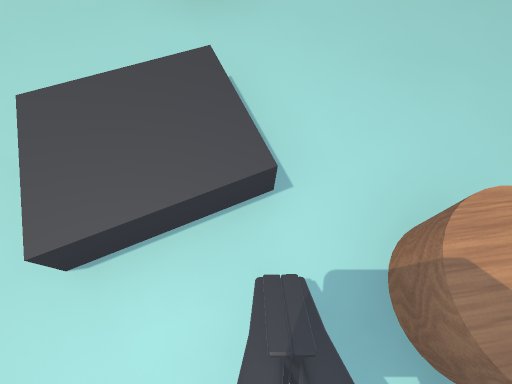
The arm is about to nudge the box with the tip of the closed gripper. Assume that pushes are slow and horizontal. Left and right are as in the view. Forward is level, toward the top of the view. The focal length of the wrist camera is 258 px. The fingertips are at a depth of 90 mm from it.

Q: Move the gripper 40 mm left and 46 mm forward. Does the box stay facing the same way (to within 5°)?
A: Yes.

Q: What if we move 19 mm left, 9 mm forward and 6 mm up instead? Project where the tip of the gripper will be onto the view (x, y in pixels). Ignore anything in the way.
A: [224, 258]

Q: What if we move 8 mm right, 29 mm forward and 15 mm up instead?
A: [302, 197]

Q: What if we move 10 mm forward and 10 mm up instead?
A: [281, 252]

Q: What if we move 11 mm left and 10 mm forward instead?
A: [248, 260]
